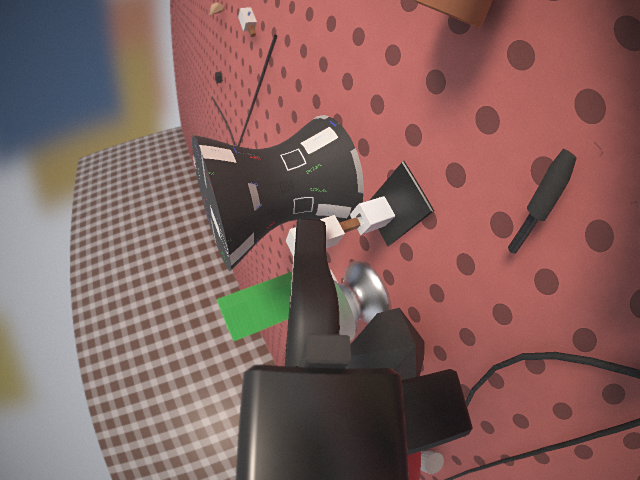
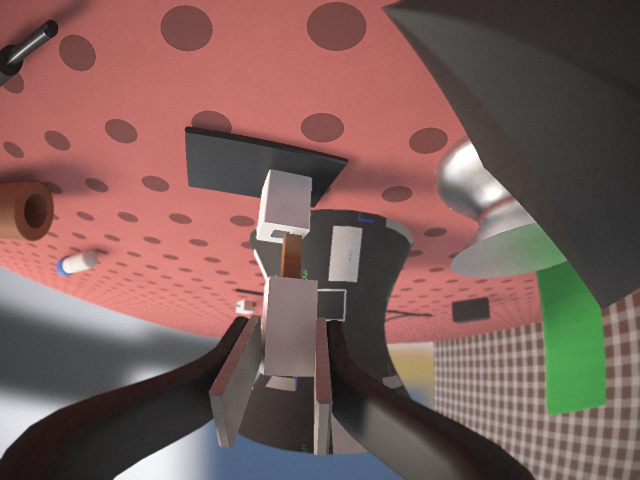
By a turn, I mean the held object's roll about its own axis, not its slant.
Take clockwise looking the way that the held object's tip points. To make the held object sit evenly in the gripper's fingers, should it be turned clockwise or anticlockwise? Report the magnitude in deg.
anticlockwise, 15°
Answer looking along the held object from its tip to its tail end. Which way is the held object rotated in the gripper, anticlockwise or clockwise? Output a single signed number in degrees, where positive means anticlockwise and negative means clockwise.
+15
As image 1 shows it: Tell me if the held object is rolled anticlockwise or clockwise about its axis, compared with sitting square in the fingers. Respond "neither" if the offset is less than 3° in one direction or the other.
clockwise
